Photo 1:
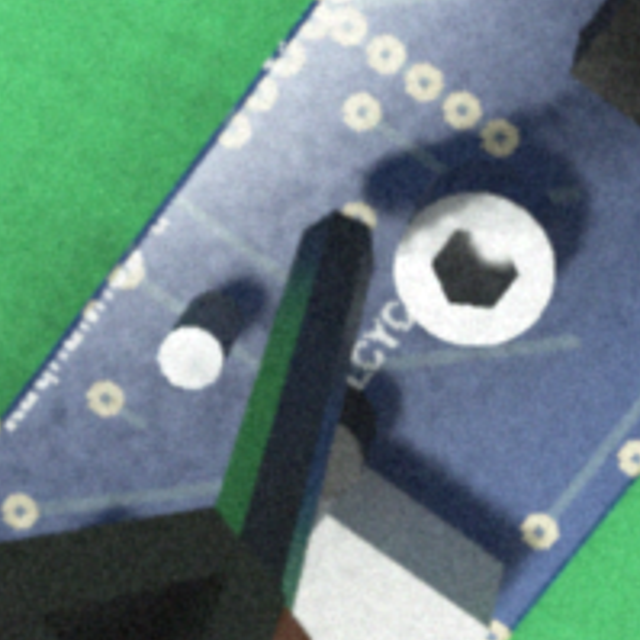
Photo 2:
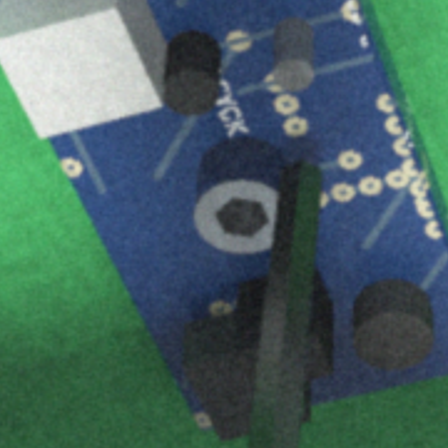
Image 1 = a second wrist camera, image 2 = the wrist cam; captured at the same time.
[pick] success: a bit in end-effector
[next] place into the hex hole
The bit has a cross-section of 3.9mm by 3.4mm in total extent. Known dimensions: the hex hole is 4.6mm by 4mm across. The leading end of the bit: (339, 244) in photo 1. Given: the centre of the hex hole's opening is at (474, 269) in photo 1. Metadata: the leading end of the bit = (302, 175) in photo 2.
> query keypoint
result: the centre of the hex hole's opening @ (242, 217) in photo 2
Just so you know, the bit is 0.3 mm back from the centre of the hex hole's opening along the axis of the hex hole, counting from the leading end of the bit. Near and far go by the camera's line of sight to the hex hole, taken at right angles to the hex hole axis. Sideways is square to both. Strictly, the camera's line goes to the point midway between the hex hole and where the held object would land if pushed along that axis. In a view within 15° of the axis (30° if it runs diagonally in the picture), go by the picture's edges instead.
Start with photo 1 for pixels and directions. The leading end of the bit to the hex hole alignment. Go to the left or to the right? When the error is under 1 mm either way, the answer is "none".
right
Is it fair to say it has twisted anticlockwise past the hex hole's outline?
No
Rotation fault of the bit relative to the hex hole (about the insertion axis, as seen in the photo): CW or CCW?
CW
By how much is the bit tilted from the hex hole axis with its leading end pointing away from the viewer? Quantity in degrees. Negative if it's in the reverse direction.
-1
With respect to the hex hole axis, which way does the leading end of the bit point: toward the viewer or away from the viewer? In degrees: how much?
1° toward
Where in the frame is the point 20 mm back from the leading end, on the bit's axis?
(292, 413)
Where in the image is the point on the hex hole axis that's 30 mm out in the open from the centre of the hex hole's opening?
(395, 525)
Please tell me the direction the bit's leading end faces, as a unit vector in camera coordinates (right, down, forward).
[-0.02, -0.24, 0.97]
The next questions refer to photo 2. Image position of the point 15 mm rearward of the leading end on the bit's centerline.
(288, 307)
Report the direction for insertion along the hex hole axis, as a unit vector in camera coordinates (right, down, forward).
[-0.02, -0.63, 0.78]
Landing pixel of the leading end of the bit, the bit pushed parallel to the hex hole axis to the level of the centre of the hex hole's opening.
(302, 173)
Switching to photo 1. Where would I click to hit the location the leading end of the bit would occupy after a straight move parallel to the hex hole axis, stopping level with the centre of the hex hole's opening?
(340, 242)
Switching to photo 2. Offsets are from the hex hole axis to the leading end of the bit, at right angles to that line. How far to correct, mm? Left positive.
4.7 mm
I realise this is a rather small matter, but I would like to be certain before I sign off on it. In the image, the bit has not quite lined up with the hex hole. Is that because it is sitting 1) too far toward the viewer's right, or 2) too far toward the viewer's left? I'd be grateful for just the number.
1
